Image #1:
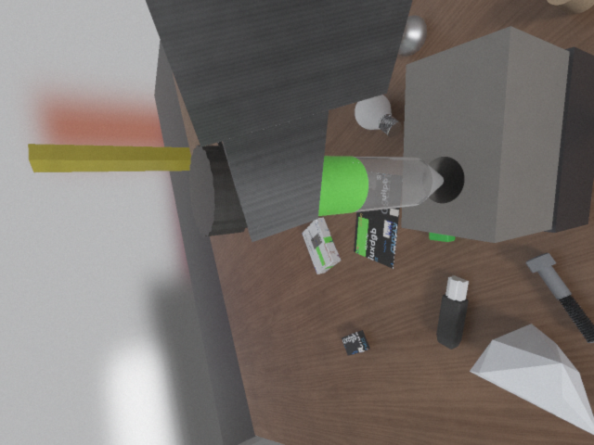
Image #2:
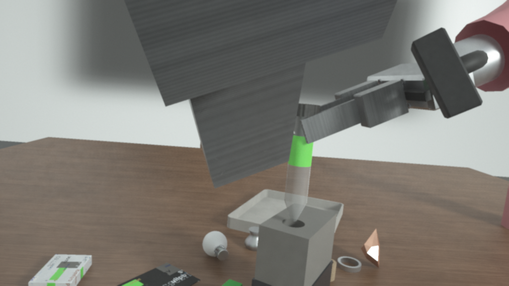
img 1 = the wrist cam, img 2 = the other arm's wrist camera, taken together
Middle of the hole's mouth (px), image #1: x=442, y=180
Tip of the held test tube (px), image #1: x=438, y=180
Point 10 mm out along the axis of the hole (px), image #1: x=427, y=180
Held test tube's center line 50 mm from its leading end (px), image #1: x=353, y=184
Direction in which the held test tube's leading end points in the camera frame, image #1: [0.85, -0.10, 0.51]
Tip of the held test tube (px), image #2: x=293, y=220
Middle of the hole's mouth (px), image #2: x=293, y=223
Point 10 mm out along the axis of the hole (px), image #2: x=294, y=212
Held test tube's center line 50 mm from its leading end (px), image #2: x=299, y=166
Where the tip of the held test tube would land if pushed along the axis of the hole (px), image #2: x=293, y=223
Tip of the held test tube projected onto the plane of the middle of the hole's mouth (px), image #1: x=441, y=180
